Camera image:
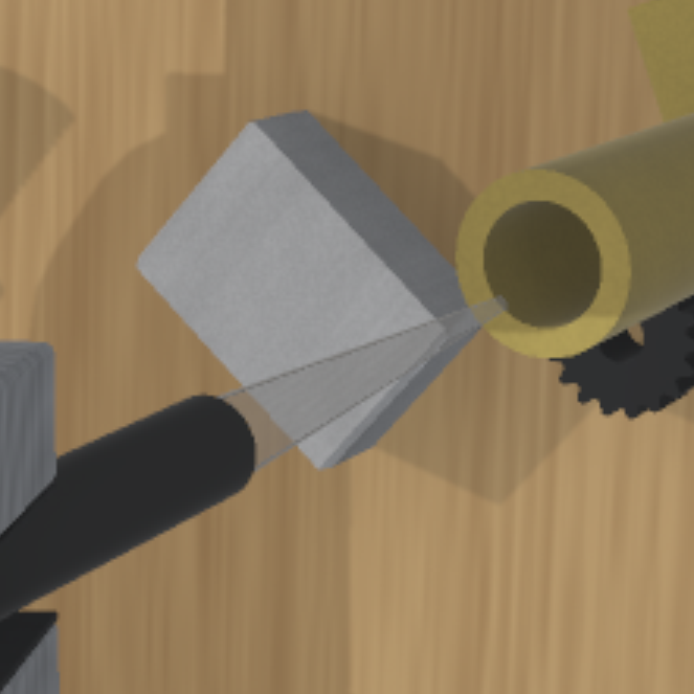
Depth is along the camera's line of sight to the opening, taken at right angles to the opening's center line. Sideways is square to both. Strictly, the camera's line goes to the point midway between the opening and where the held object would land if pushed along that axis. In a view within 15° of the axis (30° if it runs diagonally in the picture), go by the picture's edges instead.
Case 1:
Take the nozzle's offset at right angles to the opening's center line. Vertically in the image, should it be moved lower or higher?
Higher
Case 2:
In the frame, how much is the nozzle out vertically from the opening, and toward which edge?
1.9 mm, toward the bottom edge
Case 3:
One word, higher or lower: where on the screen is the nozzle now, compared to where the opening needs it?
lower
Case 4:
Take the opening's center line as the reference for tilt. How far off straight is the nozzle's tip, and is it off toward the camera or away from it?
1.6°, toward the camera
